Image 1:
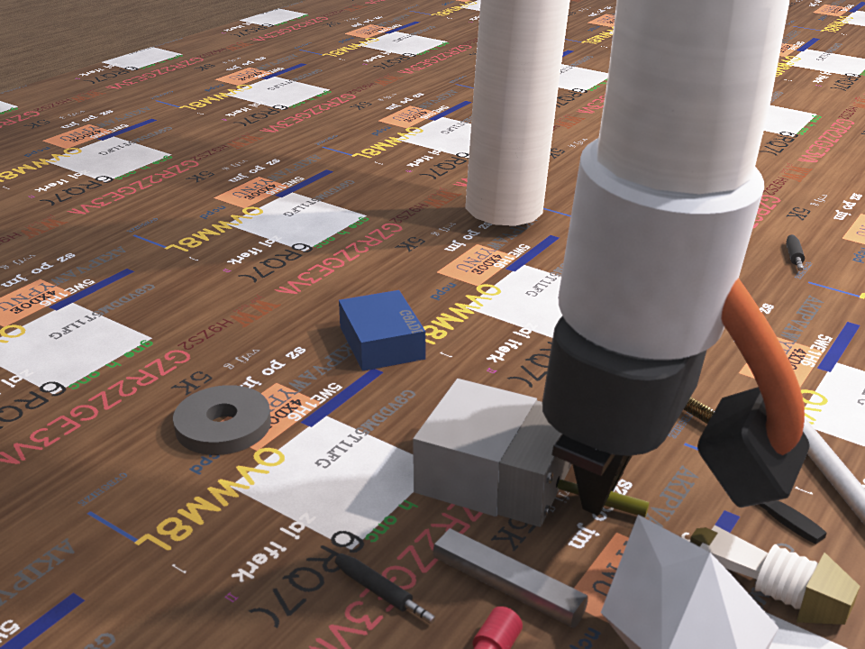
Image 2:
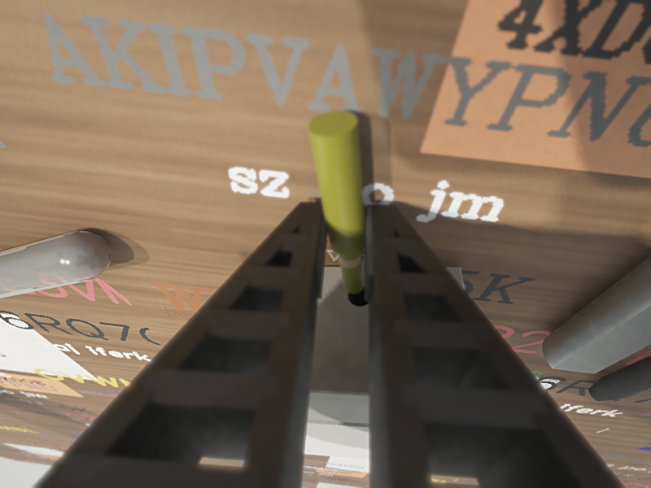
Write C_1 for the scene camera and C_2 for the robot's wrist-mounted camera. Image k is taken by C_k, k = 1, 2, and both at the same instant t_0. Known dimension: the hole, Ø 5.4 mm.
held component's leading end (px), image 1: (558, 483)
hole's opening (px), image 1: (557, 481)
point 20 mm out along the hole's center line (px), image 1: (600, 493)
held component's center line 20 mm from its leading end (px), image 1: (601, 496)
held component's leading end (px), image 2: (354, 286)
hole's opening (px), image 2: (360, 295)
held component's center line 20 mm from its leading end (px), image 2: (345, 225)
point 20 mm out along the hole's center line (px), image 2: (354, 237)
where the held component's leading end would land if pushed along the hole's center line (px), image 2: (354, 287)
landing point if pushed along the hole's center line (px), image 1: (558, 483)

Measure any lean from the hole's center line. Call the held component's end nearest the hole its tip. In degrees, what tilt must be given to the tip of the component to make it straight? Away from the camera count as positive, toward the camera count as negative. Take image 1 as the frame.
+1.6°

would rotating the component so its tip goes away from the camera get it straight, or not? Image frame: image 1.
yes

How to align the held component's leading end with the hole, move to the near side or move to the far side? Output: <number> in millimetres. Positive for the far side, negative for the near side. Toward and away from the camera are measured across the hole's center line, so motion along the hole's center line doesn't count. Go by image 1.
-2.6

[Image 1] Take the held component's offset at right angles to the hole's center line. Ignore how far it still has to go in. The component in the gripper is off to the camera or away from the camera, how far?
Away from the camera, 2.6 mm.

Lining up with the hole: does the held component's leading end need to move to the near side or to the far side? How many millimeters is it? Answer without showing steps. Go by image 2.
2.5 mm to the near side
